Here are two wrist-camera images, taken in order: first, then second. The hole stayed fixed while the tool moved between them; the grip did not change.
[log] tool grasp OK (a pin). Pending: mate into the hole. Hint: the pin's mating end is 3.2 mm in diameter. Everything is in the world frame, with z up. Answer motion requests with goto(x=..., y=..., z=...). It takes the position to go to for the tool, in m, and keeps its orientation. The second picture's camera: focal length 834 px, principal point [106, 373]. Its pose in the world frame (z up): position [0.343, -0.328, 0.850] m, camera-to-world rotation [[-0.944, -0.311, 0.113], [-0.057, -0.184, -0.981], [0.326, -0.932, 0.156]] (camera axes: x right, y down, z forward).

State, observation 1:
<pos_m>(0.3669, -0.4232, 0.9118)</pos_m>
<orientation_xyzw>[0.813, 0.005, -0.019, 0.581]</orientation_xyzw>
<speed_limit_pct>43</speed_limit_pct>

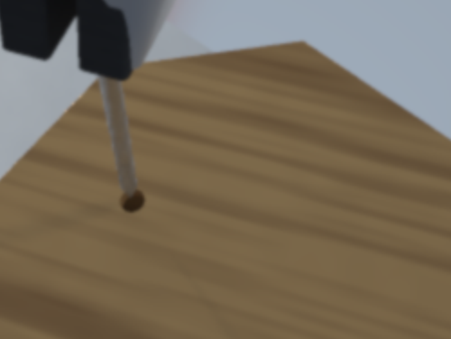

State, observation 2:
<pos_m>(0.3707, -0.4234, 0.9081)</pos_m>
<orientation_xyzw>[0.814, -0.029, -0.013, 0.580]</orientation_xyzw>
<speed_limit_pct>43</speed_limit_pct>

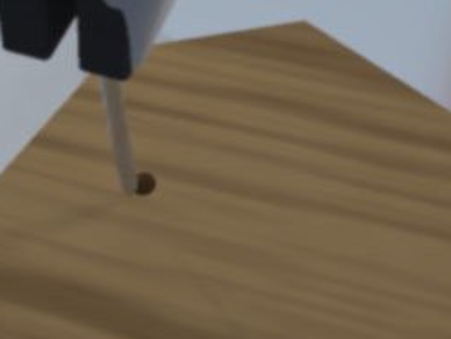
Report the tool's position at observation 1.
(0.3669, -0.4232, 0.9118)
